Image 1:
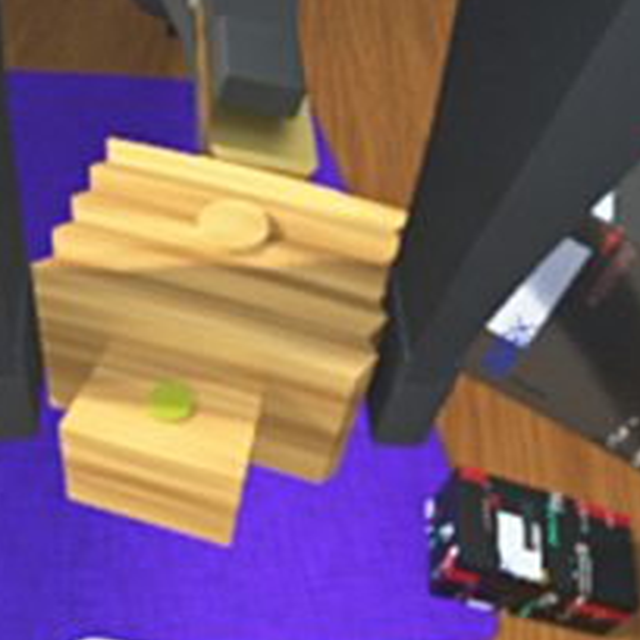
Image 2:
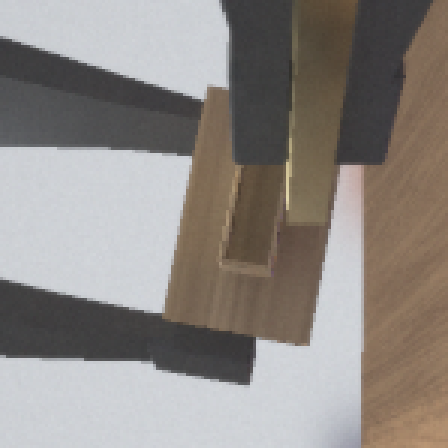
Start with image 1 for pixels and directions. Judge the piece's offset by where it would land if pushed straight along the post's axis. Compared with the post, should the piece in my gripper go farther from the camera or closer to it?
It should go farther from the camera.
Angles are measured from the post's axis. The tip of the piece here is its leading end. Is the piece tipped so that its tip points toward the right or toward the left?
Its tip points toward the right.
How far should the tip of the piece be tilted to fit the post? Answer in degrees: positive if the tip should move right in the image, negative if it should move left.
-17°
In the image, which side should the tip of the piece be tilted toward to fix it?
Left
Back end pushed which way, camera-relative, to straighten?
Away from the camera.
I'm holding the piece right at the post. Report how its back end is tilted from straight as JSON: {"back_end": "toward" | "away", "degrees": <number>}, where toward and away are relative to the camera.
{"back_end": "toward", "degrees": 6}
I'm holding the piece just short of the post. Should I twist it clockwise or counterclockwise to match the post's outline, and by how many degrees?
Clockwise, 11 degrees.
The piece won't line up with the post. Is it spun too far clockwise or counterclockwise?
It's spun 11° too far counterclockwise.
